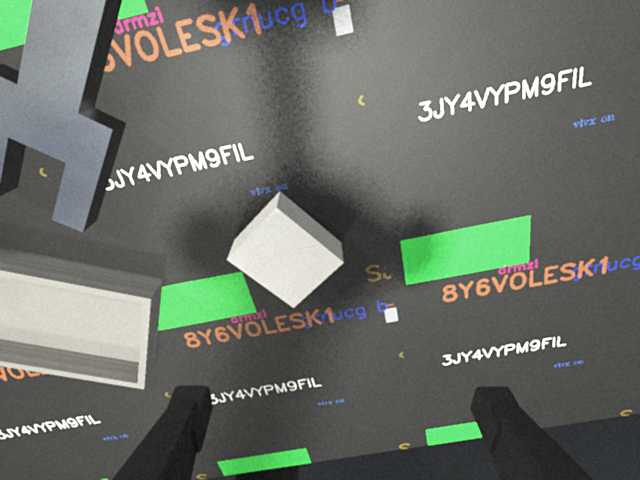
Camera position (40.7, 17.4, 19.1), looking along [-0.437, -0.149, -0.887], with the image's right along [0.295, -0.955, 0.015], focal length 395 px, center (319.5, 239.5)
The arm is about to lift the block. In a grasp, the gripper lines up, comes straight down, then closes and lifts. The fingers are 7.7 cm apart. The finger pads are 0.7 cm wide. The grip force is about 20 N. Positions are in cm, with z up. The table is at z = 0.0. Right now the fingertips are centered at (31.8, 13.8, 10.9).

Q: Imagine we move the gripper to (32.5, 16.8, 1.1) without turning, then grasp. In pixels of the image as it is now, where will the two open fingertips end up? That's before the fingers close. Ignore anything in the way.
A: (200, 215) and (355, 217)

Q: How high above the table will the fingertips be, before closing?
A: 1.1 cm

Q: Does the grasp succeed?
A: No.
